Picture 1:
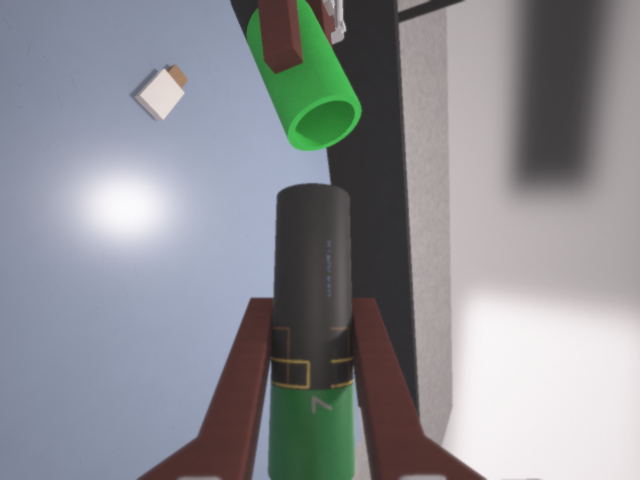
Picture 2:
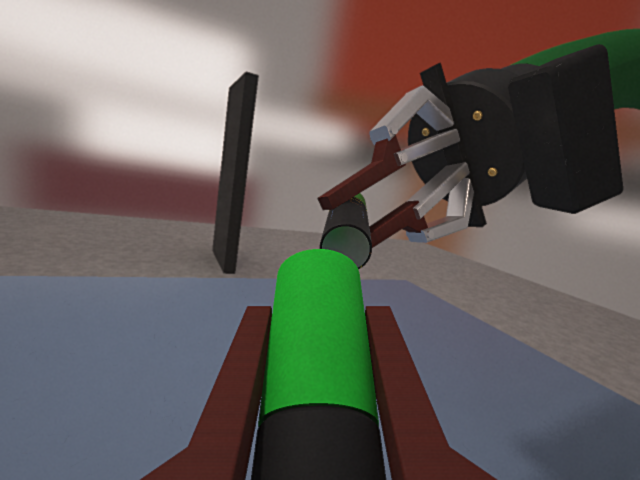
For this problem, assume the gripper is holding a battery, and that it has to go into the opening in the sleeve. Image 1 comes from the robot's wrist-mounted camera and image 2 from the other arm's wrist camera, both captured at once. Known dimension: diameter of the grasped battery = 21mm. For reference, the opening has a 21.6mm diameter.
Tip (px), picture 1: (312, 197)
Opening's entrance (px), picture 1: (324, 125)
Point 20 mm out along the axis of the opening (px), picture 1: (348, 176)
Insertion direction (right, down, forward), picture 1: [-0.37, -0.89, 0.26]
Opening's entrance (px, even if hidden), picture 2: (318, 279)
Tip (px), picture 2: (345, 249)
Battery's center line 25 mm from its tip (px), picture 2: (346, 229)
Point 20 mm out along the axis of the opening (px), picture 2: (318, 237)
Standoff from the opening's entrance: 25 mm
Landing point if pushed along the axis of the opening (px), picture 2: (350, 299)
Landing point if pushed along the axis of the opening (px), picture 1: (283, 128)
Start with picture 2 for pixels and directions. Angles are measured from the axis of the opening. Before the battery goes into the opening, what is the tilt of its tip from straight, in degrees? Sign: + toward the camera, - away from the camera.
+21°
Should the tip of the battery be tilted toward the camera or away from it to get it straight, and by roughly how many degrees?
Away from the camera, 21°
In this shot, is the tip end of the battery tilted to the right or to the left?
It's tilted to the left.
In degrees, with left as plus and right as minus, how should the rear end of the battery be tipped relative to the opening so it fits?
+5°
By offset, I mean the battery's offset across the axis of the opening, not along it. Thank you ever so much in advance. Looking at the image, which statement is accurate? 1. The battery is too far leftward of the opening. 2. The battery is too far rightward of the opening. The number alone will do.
2
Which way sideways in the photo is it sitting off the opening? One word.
right
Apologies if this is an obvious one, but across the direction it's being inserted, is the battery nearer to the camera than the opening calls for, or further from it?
further
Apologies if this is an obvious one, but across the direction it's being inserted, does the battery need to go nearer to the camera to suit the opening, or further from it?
nearer
